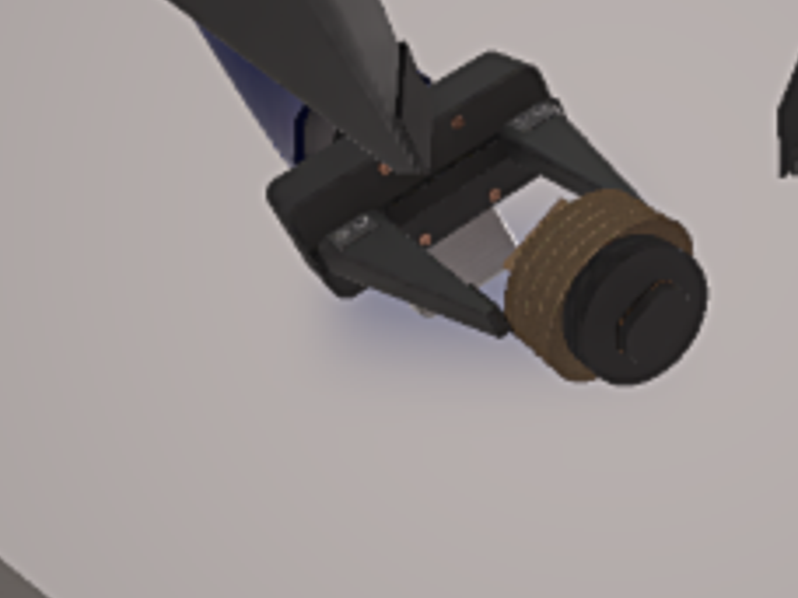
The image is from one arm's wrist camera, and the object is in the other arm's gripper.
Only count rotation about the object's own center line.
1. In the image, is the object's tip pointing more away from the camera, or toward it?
Toward
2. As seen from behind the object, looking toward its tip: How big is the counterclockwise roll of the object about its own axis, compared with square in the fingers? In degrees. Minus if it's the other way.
-18
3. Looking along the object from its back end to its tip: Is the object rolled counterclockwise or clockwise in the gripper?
Clockwise
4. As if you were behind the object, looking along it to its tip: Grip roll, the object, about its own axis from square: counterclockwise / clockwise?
Clockwise
